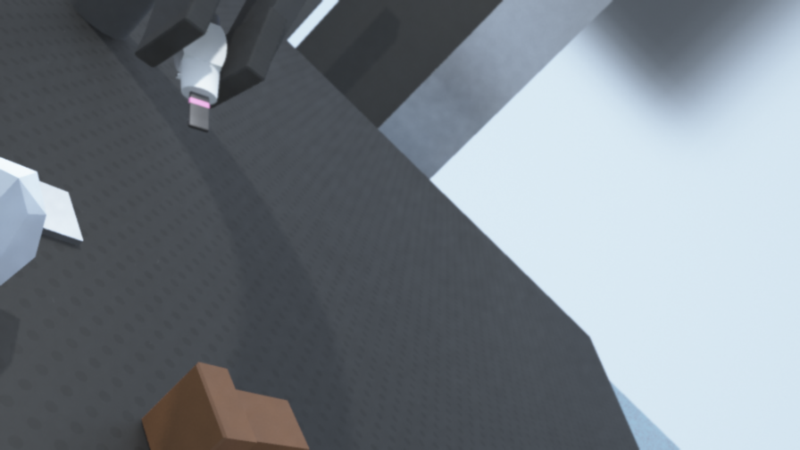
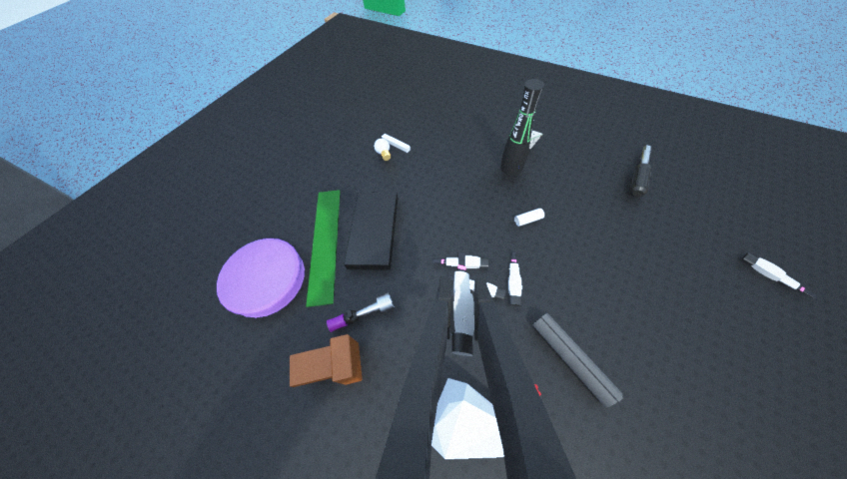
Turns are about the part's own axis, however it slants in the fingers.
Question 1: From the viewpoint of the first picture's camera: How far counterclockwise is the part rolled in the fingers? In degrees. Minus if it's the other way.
+20
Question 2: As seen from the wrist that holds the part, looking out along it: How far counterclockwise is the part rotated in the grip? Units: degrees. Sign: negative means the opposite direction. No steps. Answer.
-20
